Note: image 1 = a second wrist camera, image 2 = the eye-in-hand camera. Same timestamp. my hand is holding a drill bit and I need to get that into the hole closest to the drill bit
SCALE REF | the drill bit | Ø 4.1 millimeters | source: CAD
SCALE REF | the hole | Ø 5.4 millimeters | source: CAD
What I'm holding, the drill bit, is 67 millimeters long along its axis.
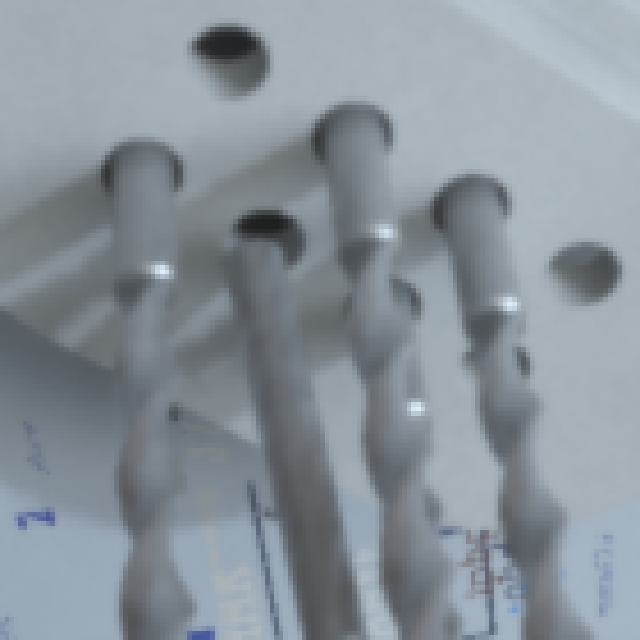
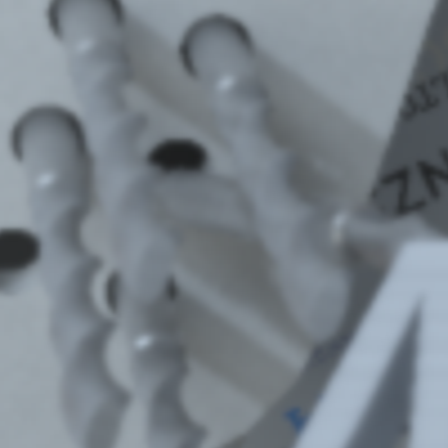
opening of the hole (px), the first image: [266, 243]
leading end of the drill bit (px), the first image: [251, 254]
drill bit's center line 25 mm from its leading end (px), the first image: [323, 582]
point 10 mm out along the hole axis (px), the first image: [274, 332]
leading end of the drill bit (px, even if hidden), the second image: [178, 196]
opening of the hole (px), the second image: [178, 172]
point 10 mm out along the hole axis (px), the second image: [193, 218]
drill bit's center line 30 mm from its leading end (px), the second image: [362, 235]
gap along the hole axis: 2.0 mm
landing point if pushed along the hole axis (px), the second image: [175, 187]
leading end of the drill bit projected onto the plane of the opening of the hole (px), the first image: [250, 236]
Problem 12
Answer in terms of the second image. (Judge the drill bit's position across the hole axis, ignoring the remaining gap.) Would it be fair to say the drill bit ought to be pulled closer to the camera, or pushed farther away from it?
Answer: pulled
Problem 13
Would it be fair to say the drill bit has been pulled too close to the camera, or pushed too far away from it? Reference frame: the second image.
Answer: pushed
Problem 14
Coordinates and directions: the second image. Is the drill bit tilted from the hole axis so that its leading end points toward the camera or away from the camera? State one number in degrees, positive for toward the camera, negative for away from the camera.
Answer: -9
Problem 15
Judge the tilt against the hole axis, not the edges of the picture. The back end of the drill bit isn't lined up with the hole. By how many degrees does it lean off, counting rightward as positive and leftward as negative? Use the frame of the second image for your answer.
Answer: +20°
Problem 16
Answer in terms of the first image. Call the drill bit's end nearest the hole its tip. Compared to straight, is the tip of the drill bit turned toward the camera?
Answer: Yes
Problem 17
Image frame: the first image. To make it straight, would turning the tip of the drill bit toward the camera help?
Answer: No
